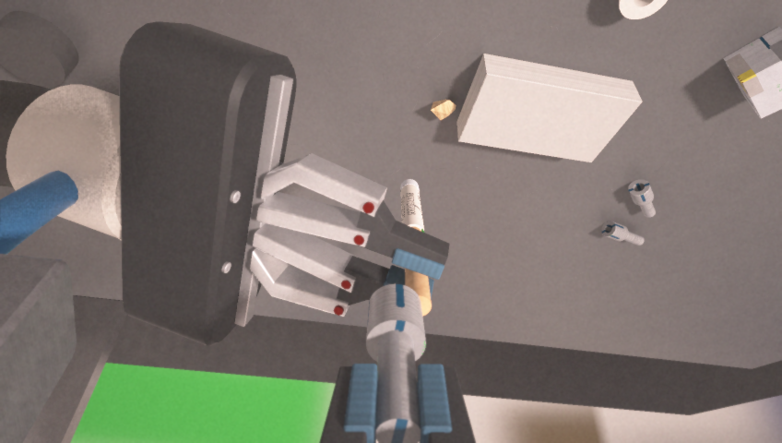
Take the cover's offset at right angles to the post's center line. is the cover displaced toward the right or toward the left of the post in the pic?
toward the left
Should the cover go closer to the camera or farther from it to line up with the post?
Farther
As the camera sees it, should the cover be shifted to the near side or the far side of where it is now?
the far side
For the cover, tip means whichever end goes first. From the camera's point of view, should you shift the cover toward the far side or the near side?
The far side
